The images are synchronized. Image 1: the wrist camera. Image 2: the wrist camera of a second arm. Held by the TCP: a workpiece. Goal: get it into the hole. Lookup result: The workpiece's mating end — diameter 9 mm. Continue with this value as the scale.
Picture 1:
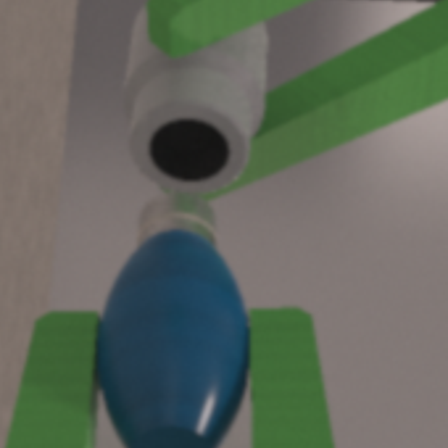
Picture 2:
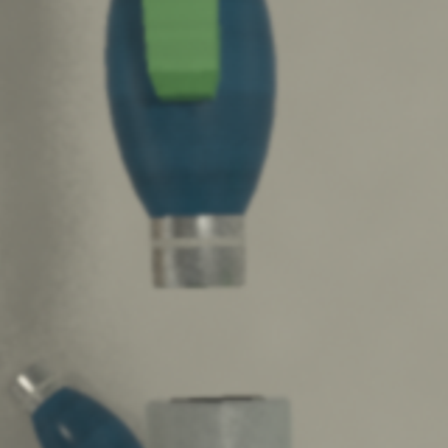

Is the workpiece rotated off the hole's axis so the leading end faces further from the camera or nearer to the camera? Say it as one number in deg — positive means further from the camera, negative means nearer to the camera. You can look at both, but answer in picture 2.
2.7
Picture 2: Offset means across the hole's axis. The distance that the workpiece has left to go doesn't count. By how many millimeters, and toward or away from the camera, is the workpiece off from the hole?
0.7 mm away from the camera.
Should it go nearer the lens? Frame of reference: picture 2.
Yes
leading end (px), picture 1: (178, 220)
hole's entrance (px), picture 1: (189, 150)
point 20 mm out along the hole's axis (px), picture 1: (177, 268)
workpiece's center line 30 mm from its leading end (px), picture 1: (172, 423)
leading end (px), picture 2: (199, 287)
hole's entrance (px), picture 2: (217, 399)
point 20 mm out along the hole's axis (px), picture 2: (210, 186)
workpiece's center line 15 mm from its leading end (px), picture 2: (193, 124)
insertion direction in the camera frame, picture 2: [0.03, 0.99, 0.15]
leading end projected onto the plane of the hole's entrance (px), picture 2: (204, 399)
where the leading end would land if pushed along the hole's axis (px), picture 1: (184, 159)
